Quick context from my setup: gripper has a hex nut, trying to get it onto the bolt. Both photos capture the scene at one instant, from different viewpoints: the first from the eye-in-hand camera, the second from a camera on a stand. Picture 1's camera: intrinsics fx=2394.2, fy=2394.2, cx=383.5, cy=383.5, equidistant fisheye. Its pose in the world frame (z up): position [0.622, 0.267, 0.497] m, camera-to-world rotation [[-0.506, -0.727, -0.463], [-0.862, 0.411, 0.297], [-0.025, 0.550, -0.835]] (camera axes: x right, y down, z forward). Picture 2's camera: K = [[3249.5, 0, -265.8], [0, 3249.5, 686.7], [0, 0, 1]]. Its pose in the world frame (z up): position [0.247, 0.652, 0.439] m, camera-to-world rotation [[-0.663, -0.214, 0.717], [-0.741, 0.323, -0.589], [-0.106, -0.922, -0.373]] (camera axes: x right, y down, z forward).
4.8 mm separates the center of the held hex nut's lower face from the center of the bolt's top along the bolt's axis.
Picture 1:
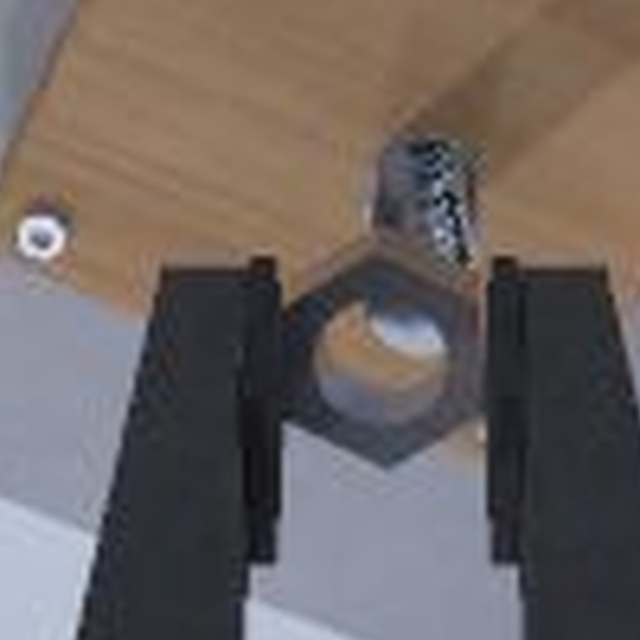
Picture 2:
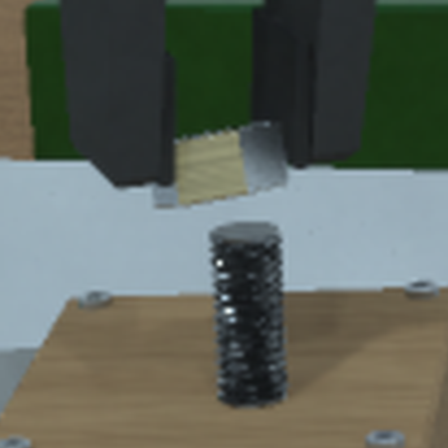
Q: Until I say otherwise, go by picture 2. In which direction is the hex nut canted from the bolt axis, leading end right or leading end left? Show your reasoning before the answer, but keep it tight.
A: Leading end at [222, 196]
10 mm back along its center line: [209, 123]
If it were straight, that would be at [218, 123]
The difference has a component of 9.4 px left
At about 7.53 px/mm, that's 9.4 / 7.53 = 1.2 mm
Its rear end leans asin(1.2 / 10) = 7° that way, so its leading end points right
Answer: Right
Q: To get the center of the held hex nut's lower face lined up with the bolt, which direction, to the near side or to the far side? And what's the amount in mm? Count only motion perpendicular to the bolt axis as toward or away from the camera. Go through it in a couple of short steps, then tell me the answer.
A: Picture 2: leading end at [222, 196], bolt at [244, 230]
Picture 1: leading end at [389, 328], bolt at [421, 309]
Let g be the gap along the axis, d the offset away from picture 2's camera, and s the offset to the right in picture 2
s ≈ -2.8 mm
In picture 2 it looks 4.7 mm out along the axis: 0.97 g + 0.25 d = 4.7
In picture 1 it looks 1.6 mm out along the axis: 0.52 g - 0.81 d + 0.26 s = 1.6
Solving: g = 4.8 mm, d = 0.2 mm
Answer: 0.2 mm to the near side
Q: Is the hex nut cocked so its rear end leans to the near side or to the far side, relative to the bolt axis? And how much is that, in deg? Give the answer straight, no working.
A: 11 deg to the far side
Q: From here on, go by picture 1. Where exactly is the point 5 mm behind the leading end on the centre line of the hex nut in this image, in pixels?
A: [384, 348]
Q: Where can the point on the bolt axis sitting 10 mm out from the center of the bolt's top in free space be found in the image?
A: [419, 374]
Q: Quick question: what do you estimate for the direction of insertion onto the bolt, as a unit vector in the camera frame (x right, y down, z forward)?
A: [0.03, -0.55, 0.84]
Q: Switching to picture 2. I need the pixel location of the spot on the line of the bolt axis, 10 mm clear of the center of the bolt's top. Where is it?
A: [241, 157]
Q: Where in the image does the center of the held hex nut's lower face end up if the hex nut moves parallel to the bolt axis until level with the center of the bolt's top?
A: [224, 231]
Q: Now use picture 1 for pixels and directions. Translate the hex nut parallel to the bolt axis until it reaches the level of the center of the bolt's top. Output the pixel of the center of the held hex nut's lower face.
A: [390, 298]
